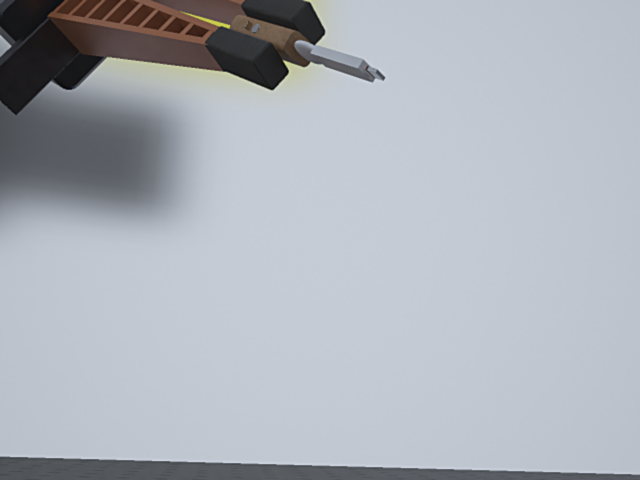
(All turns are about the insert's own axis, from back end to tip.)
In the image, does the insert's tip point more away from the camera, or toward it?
toward
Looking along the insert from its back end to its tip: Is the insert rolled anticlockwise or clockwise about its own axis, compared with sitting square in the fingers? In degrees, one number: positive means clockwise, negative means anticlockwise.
14.8
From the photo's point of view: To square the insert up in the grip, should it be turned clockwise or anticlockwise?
clockwise
